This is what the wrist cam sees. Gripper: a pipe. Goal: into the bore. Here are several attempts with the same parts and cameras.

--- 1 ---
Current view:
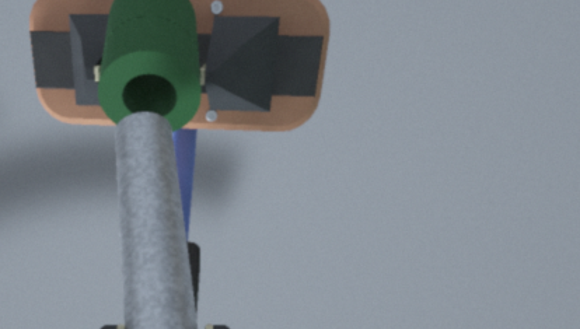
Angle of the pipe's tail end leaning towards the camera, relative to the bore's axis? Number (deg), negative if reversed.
-7
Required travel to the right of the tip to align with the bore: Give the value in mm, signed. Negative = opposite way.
1.3
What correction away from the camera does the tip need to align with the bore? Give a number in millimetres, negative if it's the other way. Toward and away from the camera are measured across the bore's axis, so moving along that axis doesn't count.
-1.7
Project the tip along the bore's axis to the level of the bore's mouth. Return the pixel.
(145, 102)
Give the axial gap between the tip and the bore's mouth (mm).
12.4

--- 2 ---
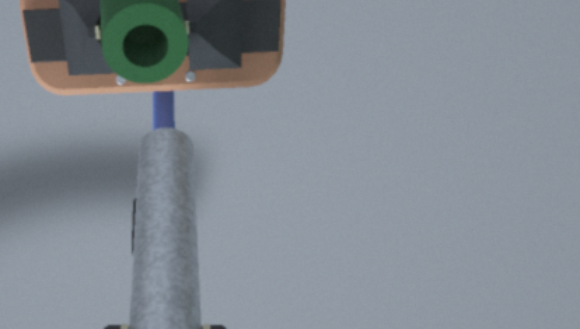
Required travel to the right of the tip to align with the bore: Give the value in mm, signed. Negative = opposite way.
-1.6
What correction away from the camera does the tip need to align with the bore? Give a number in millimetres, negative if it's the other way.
-3.5
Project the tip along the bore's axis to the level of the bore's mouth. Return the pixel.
(151, 55)
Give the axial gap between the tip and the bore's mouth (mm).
45.3

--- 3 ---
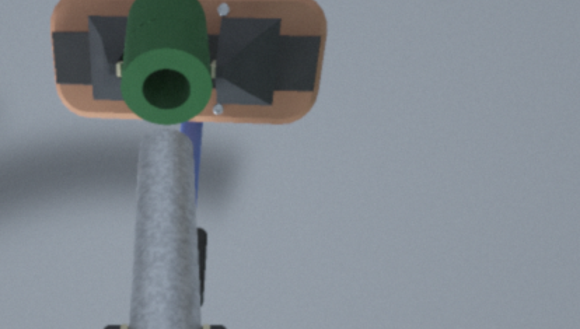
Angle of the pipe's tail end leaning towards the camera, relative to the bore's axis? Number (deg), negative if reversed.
0
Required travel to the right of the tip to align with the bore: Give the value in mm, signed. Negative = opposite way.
0.0
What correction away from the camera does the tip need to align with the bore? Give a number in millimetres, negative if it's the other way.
0.0
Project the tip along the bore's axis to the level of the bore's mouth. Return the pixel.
(166, 89)
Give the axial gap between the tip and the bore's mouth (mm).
26.5

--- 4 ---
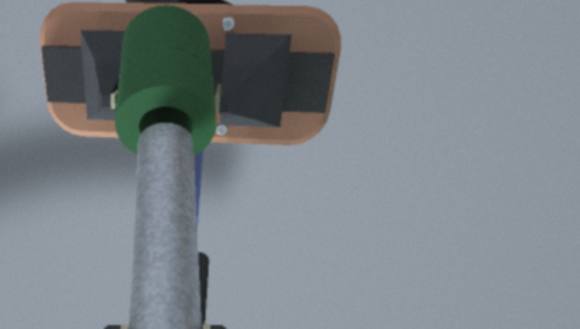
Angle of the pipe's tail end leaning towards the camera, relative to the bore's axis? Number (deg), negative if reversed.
0
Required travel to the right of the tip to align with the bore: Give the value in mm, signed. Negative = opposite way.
0.0
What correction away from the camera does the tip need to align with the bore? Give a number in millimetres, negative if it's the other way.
0.0
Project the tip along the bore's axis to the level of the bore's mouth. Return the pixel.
(165, 127)
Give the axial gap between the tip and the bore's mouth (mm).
6.3

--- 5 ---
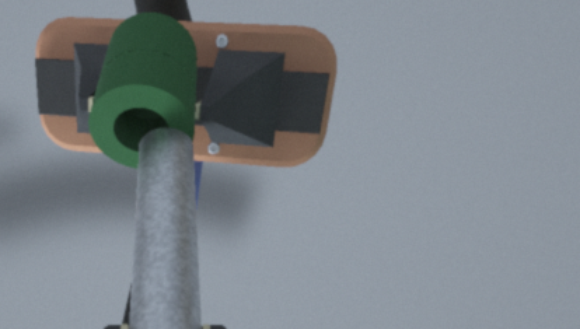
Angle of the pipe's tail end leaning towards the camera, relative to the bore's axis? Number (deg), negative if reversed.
-3
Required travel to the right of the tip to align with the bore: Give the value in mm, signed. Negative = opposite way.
-7.4
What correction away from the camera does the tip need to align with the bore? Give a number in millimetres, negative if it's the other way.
-4.3
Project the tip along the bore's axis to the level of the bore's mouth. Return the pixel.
(166, 146)
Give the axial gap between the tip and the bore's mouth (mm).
0.8

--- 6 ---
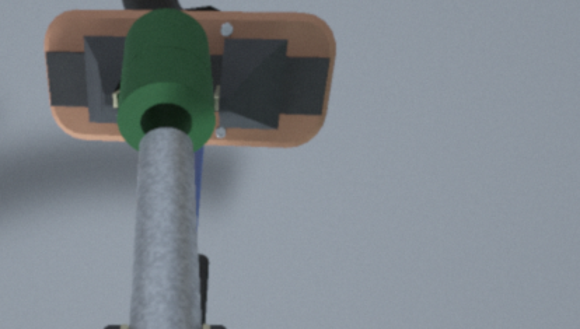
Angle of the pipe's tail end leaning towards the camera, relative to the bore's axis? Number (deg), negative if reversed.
0
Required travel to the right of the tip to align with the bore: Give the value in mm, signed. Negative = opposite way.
0.0
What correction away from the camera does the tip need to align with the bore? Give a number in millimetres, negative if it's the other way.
0.0
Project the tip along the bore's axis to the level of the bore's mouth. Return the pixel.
(166, 123)
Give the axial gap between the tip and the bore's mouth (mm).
10.1

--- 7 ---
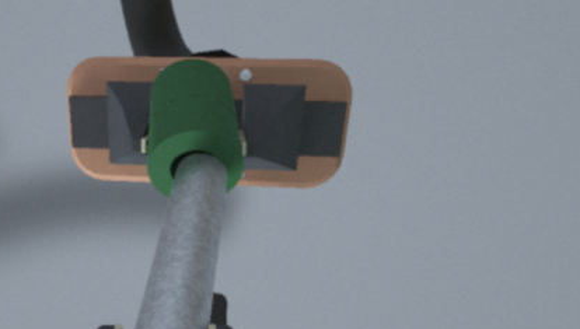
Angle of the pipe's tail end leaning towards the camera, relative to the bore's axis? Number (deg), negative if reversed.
7
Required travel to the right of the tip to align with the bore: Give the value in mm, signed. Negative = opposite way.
-1.8
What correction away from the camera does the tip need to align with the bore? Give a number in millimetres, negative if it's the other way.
-0.5
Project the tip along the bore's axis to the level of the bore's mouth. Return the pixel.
(201, 170)
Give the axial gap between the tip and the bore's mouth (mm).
2.0

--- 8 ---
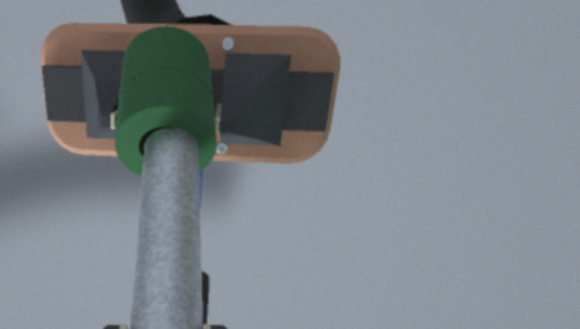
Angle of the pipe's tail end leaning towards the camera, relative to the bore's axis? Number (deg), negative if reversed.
0
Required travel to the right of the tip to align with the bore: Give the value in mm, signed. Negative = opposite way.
-1.6
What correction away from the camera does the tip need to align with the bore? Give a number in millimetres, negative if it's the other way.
0.6
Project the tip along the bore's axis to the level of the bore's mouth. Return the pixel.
(171, 146)
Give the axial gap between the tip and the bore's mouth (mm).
1.0
